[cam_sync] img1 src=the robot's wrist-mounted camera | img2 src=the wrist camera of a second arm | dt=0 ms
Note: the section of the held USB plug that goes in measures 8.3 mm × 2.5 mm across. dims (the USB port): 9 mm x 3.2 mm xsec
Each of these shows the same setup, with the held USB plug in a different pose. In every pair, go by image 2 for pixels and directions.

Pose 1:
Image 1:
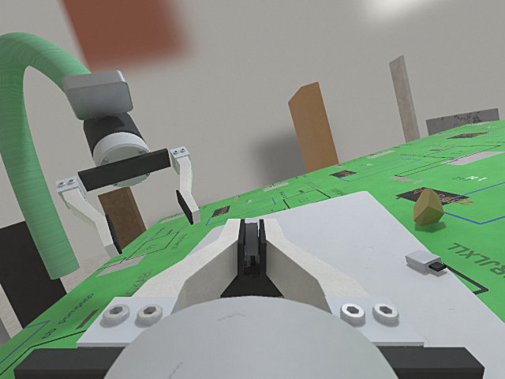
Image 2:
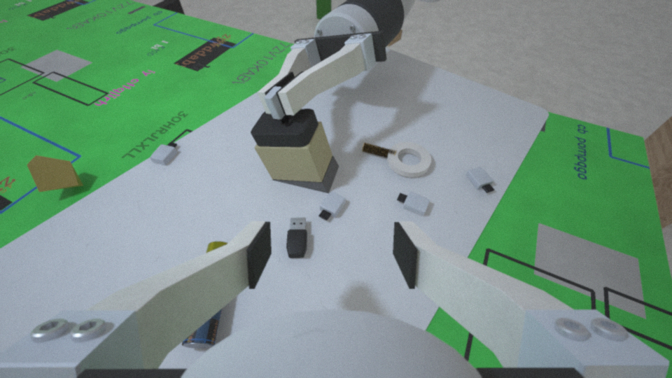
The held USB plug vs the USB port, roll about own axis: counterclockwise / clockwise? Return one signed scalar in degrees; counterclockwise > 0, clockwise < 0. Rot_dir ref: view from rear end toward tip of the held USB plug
-11
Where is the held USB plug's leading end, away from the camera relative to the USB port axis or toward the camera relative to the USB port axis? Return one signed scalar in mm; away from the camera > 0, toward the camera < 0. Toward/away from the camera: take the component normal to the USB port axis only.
3.9
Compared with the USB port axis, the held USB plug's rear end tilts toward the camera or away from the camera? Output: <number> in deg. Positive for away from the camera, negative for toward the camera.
-1
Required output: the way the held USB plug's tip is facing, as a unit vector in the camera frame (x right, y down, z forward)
[0.25, 0.63, 0.74]

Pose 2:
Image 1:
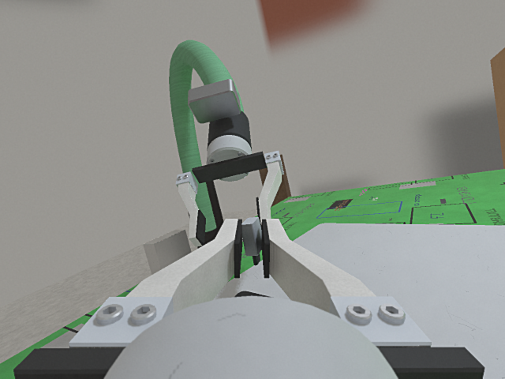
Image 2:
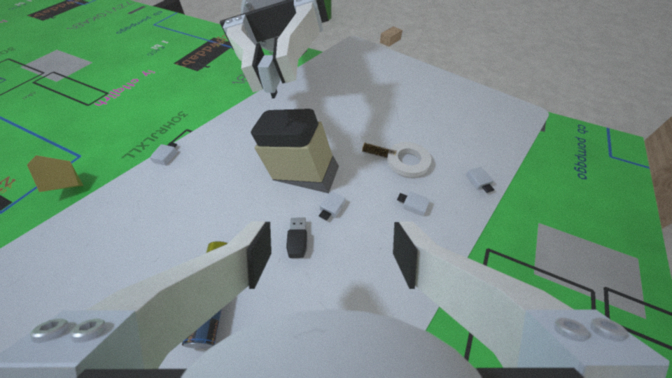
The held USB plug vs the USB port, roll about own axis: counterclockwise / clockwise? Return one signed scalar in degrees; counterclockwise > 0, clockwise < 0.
7
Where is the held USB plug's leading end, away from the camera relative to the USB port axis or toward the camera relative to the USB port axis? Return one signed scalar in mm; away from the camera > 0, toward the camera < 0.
-3.1
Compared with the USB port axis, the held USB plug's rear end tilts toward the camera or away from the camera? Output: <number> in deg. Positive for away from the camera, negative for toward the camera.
-7
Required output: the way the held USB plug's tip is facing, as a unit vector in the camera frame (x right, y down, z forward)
[0.06, 0.61, 0.79]

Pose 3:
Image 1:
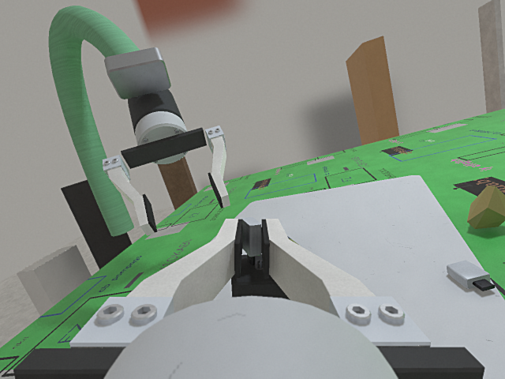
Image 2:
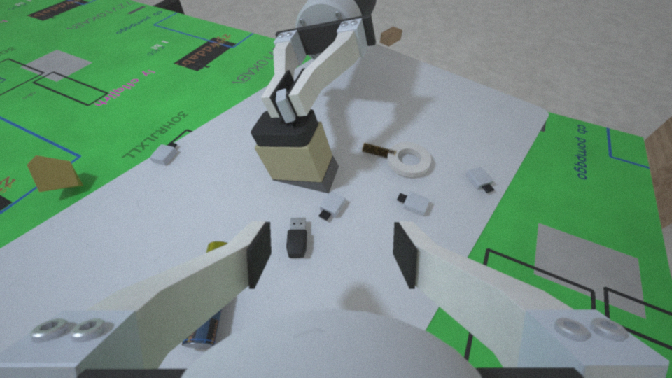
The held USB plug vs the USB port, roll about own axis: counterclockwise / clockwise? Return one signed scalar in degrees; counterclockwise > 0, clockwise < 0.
22
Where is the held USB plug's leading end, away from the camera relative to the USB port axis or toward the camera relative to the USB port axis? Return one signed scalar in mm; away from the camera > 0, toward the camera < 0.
-4.8
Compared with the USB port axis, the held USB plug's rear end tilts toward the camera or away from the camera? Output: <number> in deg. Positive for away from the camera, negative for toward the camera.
0
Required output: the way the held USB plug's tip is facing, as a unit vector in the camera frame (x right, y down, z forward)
[0.27, 0.63, 0.73]

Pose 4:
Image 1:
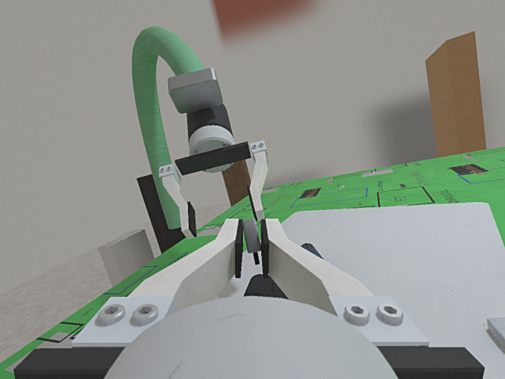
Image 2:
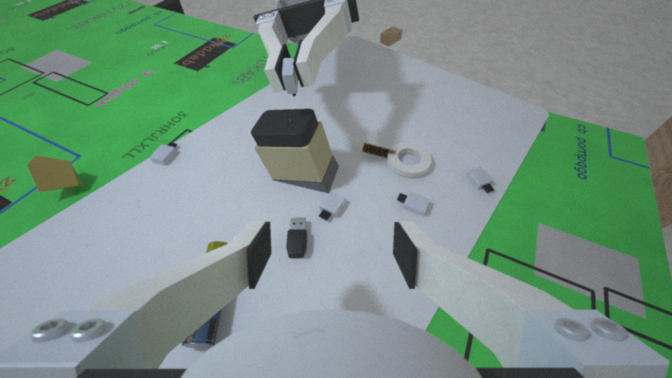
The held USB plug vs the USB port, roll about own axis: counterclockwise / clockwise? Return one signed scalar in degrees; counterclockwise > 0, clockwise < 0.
13
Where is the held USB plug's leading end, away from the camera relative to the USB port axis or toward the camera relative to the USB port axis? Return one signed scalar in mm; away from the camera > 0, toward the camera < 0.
3.4
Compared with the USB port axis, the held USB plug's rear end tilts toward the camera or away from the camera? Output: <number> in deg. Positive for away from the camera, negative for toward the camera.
-23
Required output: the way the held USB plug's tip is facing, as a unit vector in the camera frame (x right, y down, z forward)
[0.04, 0.36, 0.93]
